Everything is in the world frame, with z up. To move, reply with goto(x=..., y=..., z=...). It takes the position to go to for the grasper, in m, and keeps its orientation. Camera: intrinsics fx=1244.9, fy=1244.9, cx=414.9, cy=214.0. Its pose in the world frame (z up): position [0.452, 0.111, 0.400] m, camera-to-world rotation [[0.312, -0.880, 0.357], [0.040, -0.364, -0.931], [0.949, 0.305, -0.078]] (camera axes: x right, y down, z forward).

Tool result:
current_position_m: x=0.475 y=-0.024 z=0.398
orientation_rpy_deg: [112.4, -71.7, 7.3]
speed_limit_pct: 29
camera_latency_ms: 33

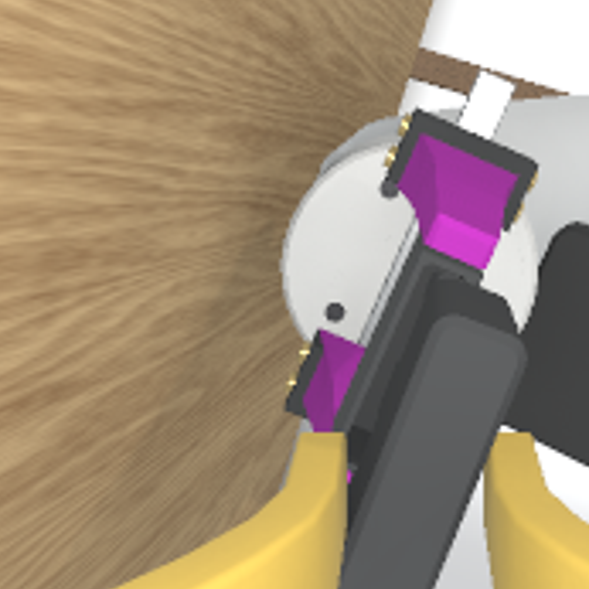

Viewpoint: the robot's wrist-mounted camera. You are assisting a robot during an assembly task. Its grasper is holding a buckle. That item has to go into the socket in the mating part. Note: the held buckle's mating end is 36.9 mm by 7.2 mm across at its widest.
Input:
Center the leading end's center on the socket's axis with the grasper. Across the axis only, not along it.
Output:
goto(x=0.467, y=-0.029, z=0.399)

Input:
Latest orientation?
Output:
[112.4, -71.7, 7.3]
